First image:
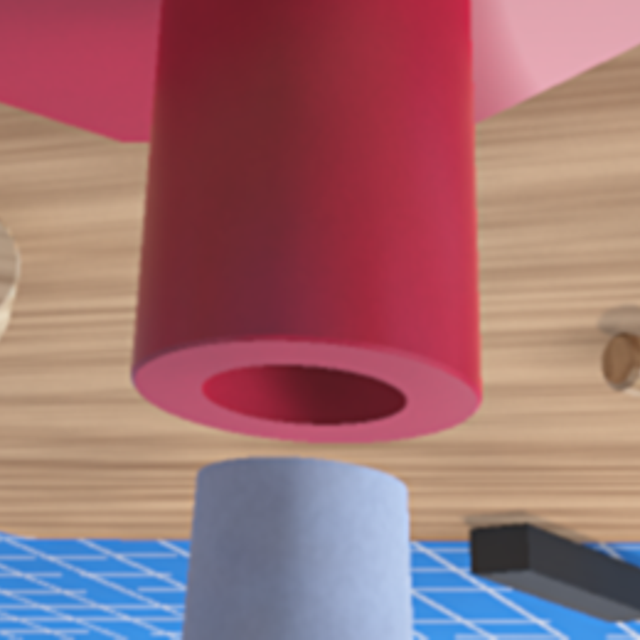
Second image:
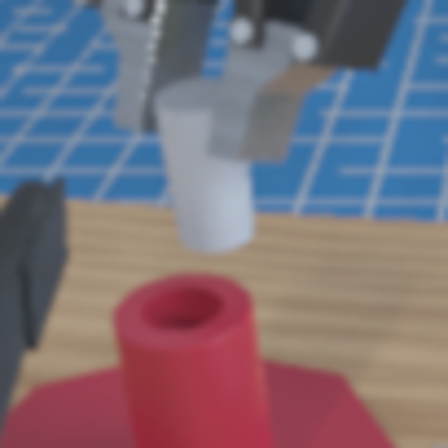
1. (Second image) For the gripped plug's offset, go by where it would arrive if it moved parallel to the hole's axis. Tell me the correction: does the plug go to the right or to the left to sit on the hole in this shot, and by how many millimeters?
To the left, 9.7 millimeters
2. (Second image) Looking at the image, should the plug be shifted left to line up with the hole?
Yes
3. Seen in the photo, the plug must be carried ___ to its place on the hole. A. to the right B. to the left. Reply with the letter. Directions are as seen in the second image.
B
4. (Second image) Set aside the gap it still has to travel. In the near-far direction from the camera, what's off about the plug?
It's too far from the camera.
